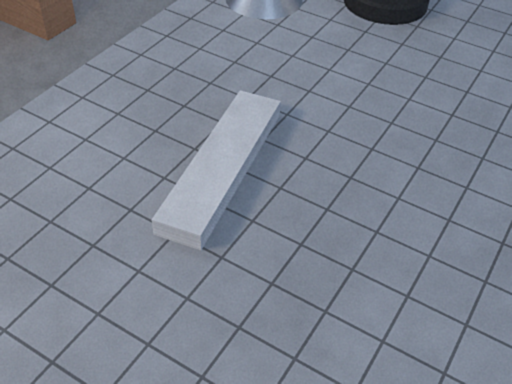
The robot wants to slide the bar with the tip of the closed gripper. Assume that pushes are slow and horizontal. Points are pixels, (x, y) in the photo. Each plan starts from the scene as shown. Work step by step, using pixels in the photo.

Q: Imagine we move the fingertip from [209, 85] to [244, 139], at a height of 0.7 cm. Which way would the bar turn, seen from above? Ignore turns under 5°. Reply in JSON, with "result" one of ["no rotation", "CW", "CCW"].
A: Center of mass: [222, 162]
Looking along the push, its line passes 2.7 cm left of the center of mass.
Pushing on the left turns it clockwise.
Answer: {"result": "CW"}

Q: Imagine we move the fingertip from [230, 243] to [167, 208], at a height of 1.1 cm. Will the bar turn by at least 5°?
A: Center of mass: [222, 162]
Looking along the push, its line passes 6.4 cm left of the center of mass.
Pushing on the left turns it clockwise.
Answer: Yes.

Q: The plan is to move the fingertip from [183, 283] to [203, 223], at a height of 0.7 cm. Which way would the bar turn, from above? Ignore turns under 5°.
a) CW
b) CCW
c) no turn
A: Center of mass: [222, 162]
The line of the push goes through the center of mass.
That leaves almost no lever to turn it.
Answer: c
